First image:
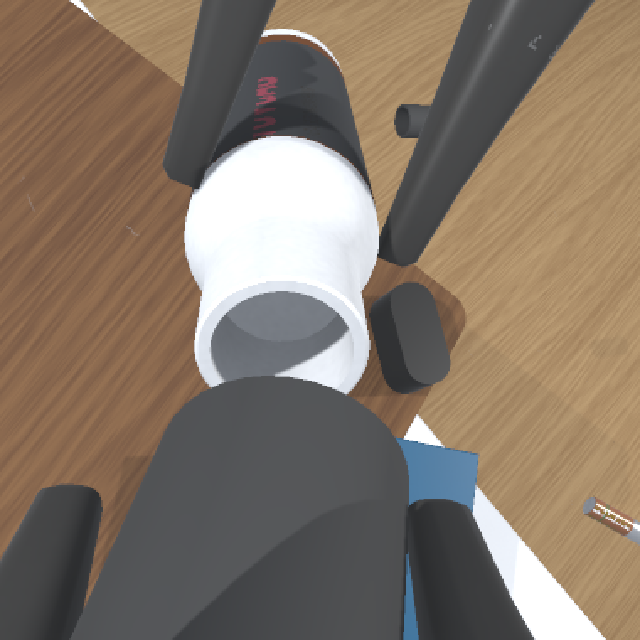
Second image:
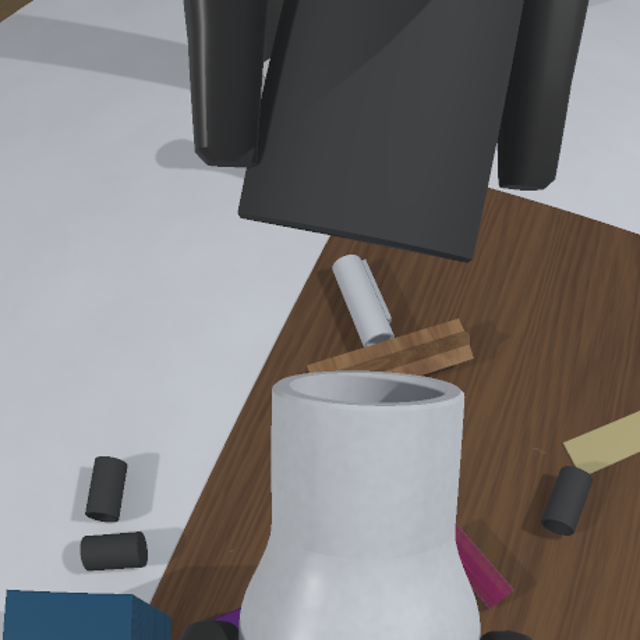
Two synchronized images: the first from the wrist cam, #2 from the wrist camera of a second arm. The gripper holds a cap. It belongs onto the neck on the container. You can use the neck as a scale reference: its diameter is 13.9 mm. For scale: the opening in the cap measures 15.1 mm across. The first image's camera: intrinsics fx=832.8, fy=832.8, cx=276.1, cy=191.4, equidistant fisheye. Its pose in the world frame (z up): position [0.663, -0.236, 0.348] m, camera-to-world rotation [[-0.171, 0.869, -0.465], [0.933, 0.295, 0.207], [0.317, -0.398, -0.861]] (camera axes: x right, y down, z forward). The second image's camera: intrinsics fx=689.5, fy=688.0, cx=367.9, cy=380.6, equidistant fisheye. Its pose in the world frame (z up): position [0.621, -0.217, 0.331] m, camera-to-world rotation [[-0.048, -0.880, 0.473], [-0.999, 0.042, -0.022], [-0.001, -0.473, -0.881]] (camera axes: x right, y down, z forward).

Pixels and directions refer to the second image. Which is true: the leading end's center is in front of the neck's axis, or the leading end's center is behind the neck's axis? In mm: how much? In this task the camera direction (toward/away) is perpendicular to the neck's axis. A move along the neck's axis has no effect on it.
Behind, 3 mm
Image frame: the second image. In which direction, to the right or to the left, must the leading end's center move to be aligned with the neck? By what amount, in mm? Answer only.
Right, 1 mm
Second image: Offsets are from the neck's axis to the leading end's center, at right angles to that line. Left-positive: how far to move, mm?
-1 mm
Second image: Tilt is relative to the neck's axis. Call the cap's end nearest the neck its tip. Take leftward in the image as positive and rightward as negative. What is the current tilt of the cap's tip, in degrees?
9°
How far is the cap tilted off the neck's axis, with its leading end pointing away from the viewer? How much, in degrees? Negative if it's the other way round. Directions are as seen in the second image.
1
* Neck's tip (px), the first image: x=281, y=353
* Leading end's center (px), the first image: x=282, y=479
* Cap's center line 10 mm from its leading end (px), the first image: x=258, y=578
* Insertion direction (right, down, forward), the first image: [0.01, -0.41, 0.91]
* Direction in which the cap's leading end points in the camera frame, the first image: [0.15, -0.33, 0.93]
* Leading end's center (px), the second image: x=354, y=239
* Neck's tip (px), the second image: x=368, y=386
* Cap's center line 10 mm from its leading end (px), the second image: x=380, y=111
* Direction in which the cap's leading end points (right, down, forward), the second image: [-0.20, 0.96, 0.19]
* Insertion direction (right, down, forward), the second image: [-0.04, 0.98, 0.18]
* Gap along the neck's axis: 11 mm
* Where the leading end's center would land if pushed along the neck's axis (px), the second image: x=349, y=377
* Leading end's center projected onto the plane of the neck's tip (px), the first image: x=282, y=389
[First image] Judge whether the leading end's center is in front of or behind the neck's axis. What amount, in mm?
Behind, 4 mm
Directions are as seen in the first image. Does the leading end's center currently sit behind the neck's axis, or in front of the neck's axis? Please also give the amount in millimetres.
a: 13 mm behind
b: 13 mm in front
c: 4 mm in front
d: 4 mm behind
d
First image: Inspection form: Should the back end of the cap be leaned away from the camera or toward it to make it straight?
The back end should be leaned 4° away from the camera.
